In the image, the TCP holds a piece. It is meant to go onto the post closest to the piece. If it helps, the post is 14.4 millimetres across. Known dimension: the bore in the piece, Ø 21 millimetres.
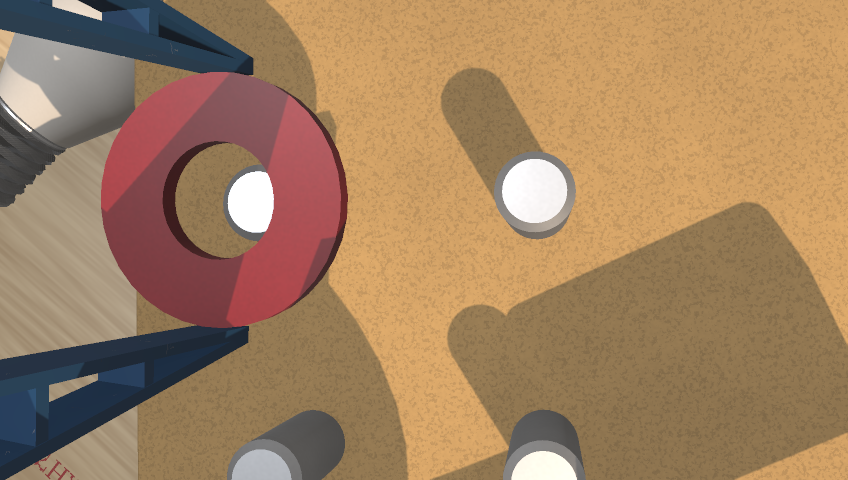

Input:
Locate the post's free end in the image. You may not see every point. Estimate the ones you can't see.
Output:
(257, 202)
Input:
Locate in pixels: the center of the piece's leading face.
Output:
(228, 200)
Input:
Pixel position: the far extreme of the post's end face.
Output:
(228, 195)
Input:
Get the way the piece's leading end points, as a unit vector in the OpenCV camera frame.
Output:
[0.18, -0.03, 0.98]
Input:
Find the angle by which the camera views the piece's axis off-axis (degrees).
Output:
24
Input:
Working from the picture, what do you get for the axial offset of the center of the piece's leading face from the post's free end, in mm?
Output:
2.0
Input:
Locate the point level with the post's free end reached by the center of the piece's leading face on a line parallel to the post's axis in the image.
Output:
(232, 201)
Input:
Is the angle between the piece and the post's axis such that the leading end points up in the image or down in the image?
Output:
up
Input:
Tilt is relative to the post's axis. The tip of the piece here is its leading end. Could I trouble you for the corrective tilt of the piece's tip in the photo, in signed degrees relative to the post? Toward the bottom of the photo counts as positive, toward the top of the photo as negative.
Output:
+5°
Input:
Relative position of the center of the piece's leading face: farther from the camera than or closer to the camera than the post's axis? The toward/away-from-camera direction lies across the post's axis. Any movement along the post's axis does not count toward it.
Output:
farther
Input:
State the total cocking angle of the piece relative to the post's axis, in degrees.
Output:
5
